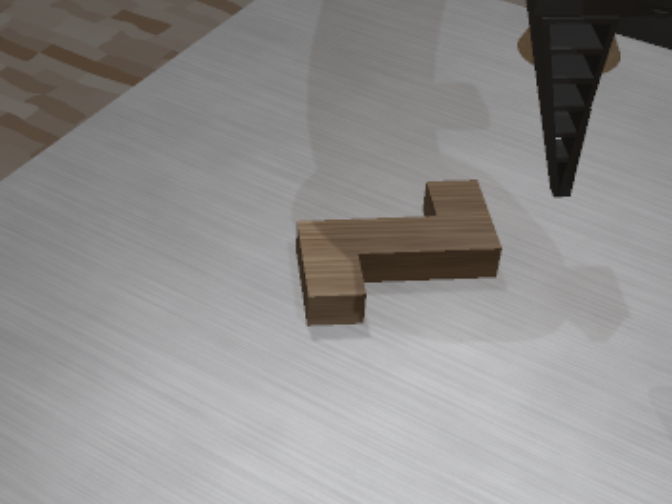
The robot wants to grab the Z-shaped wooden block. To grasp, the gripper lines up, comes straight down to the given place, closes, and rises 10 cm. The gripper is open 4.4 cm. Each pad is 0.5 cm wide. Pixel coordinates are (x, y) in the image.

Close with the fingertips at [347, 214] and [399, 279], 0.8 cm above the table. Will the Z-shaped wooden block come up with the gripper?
Yes
